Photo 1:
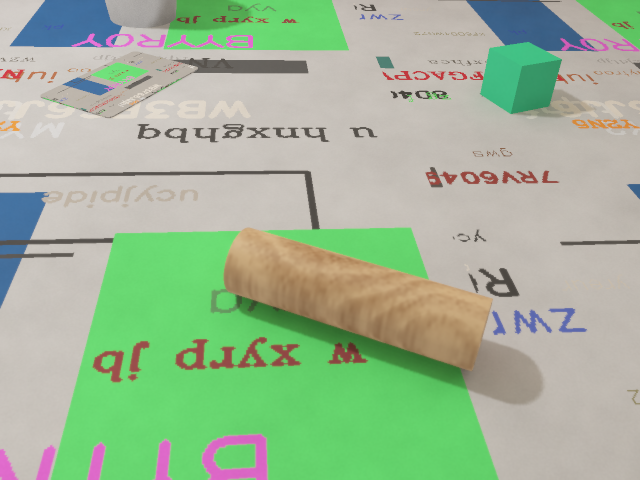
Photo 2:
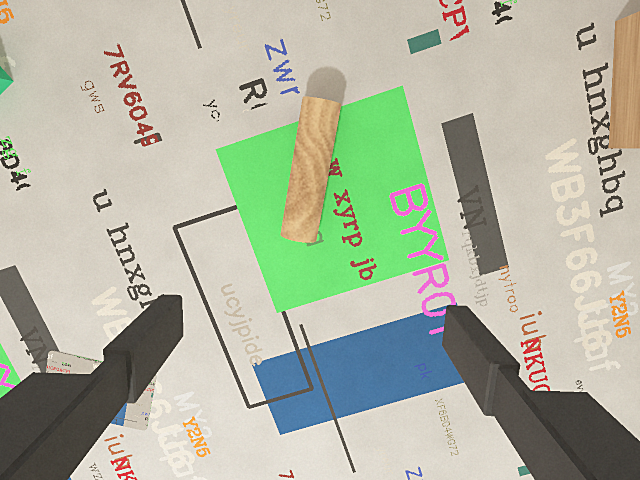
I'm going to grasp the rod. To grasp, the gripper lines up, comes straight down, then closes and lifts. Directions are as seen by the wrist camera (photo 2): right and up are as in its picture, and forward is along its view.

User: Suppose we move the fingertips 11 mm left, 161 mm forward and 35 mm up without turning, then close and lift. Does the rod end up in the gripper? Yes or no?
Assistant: Yes

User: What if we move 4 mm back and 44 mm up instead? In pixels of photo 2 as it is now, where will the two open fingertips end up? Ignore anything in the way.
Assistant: (179, 174) and (447, 185)

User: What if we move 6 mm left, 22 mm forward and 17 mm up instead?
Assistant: (187, 259) and (409, 267)

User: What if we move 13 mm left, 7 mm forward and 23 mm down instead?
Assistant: (150, 380) and (397, 388)

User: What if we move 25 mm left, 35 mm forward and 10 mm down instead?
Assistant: (151, 325) and (356, 333)
